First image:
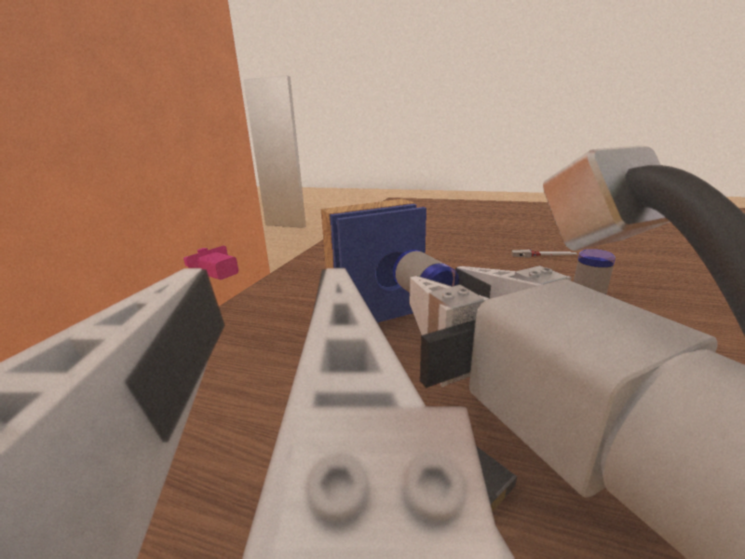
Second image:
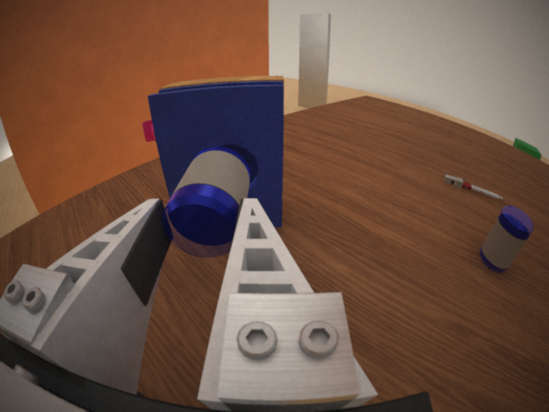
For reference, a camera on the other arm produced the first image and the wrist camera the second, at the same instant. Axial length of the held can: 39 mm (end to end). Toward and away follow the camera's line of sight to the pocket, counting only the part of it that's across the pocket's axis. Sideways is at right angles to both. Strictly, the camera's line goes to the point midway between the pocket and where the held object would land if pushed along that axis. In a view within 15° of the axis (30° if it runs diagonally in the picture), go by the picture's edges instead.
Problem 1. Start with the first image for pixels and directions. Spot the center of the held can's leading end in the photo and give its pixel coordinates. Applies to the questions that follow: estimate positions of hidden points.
[408, 267]

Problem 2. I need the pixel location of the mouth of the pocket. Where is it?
[393, 271]

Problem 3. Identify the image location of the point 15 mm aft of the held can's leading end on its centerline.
[420, 275]

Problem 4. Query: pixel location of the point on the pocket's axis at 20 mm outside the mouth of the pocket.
[407, 280]

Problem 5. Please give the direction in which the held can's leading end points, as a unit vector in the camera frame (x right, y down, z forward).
[-0.42, -0.34, 0.84]

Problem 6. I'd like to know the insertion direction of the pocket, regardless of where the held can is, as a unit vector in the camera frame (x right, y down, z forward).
[-0.42, -0.34, 0.84]

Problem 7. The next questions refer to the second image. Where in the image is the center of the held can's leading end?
[220, 173]

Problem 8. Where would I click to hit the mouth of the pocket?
[231, 170]

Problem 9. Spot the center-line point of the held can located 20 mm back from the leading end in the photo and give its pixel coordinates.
[211, 198]

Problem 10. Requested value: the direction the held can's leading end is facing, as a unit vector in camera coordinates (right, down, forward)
[0.00, -0.59, 0.81]

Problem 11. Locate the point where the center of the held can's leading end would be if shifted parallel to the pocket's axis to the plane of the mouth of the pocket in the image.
[228, 151]

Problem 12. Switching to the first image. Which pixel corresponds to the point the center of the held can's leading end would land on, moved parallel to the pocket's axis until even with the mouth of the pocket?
[392, 257]

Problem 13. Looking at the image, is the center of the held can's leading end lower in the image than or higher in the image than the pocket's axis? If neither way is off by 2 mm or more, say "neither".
higher

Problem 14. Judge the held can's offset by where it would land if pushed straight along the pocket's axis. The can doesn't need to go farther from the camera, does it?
Yes, it does.

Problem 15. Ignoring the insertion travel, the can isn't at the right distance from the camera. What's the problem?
It's too close to the camera.

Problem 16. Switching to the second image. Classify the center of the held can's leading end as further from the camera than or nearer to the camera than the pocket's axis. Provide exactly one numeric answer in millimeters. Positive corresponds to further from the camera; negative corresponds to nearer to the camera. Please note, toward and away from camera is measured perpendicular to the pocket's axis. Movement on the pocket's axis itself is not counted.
-10

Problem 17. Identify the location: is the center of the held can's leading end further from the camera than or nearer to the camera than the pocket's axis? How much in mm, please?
nearer, 10 mm
